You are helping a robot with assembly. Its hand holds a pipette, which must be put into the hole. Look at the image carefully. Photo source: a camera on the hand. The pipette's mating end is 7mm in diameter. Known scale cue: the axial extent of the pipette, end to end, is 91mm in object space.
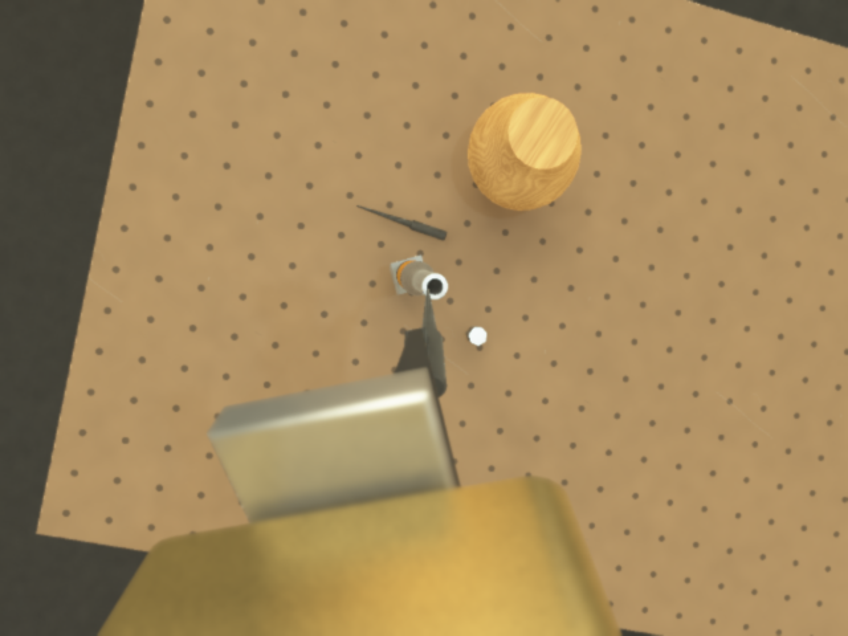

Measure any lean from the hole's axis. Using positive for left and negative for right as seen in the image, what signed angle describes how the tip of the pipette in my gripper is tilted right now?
-6°
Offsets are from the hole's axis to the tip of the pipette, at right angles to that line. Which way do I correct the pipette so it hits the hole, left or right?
right
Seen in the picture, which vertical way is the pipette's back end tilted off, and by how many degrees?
Down, 16°
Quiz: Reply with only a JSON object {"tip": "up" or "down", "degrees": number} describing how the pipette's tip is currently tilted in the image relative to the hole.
{"tip": "up", "degrees": 16}
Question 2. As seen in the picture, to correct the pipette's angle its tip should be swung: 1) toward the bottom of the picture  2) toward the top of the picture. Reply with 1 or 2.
1
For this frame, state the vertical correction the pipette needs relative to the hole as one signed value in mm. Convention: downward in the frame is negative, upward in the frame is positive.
+1.1 mm
